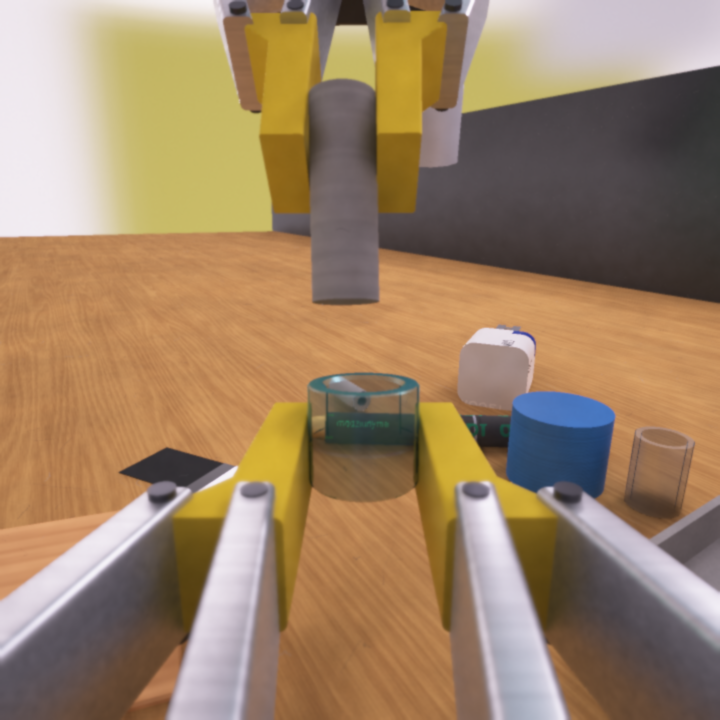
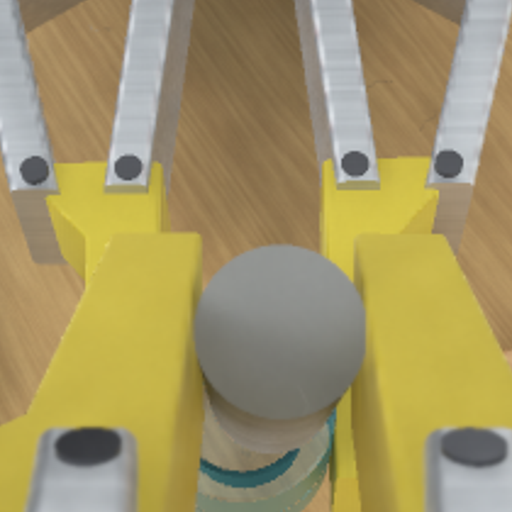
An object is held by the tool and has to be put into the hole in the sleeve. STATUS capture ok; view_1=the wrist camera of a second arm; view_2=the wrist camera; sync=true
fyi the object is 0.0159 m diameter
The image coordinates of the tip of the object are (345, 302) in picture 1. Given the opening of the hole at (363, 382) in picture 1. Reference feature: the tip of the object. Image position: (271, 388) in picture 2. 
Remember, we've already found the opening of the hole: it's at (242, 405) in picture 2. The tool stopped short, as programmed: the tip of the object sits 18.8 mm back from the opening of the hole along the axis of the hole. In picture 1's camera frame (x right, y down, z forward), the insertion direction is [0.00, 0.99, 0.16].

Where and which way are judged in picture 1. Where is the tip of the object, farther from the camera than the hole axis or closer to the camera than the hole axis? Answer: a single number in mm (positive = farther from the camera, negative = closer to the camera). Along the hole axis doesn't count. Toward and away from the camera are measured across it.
3.0
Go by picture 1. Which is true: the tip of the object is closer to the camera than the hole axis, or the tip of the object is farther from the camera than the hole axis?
farther
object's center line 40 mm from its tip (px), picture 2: (278, 343)
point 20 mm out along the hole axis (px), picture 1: (363, 297)
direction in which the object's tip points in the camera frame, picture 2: [-0.02, 0.31, 0.95]
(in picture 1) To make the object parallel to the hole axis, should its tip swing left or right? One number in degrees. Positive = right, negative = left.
-1
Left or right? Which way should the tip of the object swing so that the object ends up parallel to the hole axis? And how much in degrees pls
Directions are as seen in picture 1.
left, 1 deg
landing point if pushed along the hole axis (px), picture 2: (271, 426)
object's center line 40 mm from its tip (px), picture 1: (342, 132)
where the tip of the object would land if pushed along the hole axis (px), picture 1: (346, 380)
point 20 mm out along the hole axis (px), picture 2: (239, 363)
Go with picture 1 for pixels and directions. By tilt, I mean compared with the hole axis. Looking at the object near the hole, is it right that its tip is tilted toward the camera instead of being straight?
Yes
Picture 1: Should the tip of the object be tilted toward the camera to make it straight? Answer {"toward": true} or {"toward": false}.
{"toward": false}
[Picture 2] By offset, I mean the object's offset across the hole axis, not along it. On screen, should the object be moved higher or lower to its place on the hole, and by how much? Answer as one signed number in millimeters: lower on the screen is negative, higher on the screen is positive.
+2.9 mm
